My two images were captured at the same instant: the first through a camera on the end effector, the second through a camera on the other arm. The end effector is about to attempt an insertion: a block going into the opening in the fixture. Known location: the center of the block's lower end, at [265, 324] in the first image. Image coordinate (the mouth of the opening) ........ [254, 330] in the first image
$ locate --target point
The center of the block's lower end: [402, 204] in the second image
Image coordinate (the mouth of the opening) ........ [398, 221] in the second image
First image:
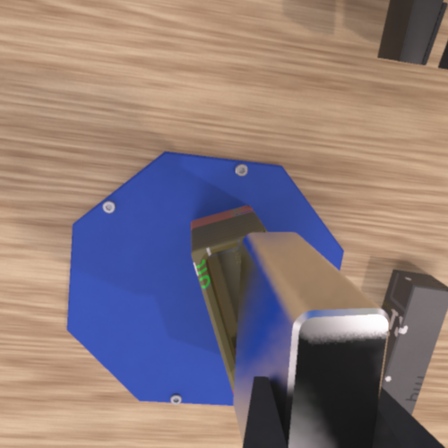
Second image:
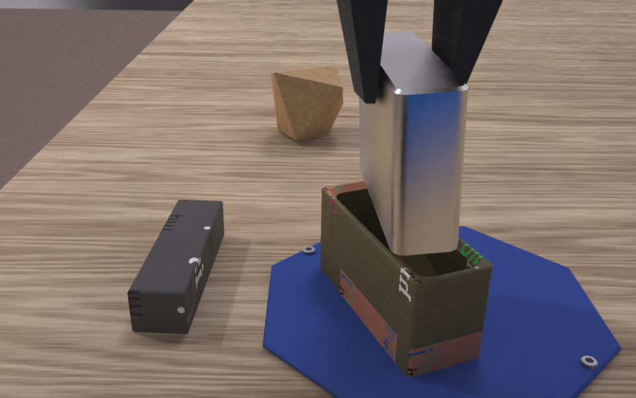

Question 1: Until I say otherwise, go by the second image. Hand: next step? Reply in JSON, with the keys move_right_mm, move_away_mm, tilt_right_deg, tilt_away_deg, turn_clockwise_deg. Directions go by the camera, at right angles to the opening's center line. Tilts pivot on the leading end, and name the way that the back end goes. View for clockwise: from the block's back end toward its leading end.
{"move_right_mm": -1.0, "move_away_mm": 8.9, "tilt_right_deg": 3, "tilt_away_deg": 2, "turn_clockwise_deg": -17}
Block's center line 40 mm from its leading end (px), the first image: [320, 437]
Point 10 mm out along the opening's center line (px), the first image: [259, 349]
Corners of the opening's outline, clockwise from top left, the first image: [203, 258], [260, 242], [299, 395], [248, 410]
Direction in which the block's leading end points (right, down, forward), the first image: [-0.13, -0.20, 0.97]
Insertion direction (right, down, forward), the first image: [-0.08, -0.21, 0.97]
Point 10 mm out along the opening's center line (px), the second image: [400, 192]
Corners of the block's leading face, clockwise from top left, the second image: [361, 167], [409, 164], [456, 252], [395, 257]
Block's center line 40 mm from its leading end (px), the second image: [405, 71]
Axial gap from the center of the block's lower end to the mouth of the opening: 1.04 cm
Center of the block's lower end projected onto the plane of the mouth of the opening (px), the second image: [400, 235]
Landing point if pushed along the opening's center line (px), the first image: [259, 306]
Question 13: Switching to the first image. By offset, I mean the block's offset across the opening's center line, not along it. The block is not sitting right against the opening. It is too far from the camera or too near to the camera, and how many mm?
Too near to the camera, by 8.0 mm.
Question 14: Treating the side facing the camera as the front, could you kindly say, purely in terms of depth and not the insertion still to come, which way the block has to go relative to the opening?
Toward the back
